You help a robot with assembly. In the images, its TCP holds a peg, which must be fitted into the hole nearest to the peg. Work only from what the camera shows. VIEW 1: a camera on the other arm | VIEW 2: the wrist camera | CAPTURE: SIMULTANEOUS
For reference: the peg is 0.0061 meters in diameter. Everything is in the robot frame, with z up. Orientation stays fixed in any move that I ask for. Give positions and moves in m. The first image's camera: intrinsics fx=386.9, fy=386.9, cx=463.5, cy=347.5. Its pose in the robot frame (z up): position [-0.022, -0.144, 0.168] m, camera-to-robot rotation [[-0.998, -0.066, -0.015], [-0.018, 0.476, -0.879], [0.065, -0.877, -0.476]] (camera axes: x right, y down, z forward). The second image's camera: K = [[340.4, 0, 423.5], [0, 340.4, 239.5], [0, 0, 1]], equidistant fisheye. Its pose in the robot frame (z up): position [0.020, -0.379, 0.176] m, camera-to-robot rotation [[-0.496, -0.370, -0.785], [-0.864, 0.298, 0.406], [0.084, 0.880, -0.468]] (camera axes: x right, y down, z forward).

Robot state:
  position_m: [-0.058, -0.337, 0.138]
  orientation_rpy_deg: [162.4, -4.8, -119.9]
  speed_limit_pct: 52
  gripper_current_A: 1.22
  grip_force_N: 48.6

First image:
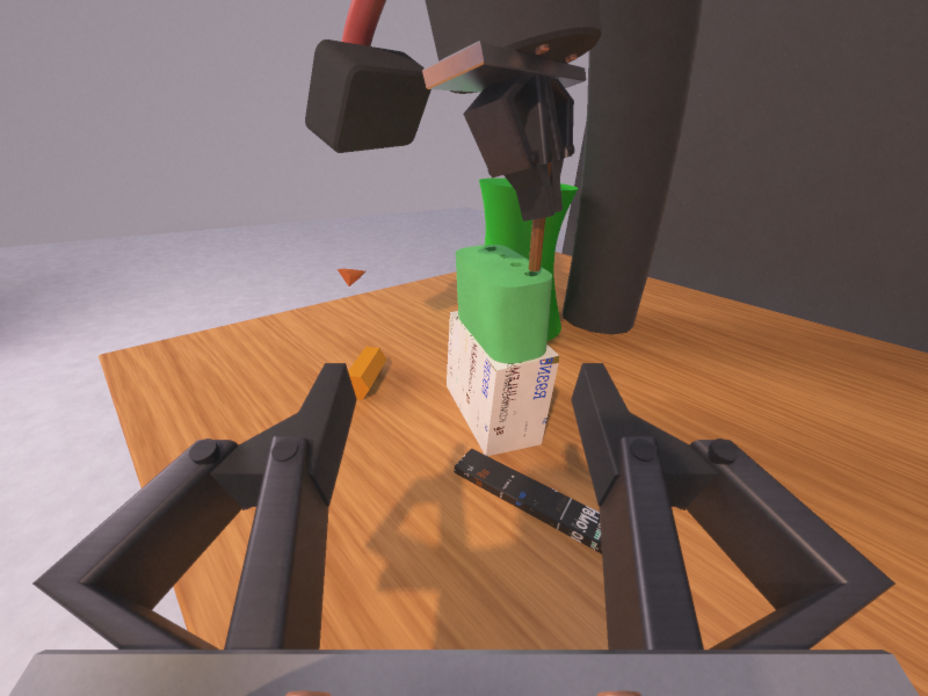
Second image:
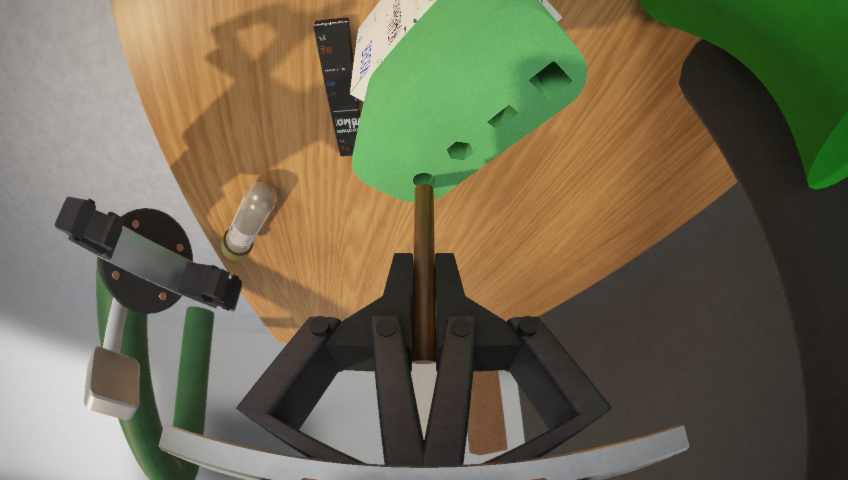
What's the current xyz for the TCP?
[-0.058, -0.337, 0.138]
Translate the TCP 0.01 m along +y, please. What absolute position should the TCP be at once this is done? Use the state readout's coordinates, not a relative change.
[-0.058, -0.327, 0.138]
